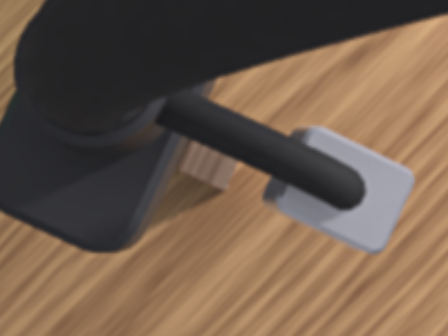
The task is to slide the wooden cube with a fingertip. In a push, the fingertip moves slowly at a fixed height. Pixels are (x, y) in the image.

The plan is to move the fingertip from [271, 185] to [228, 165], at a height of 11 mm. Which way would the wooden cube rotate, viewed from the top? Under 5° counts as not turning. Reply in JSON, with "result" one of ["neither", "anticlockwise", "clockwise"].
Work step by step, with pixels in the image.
In the image, it goes mostly left.
The center of mass is at [212, 157].
The push's line passes through the center of mass.
Pushing left, through the center of mass, slides it with almost no turn.
Answer: {"result": "neither"}
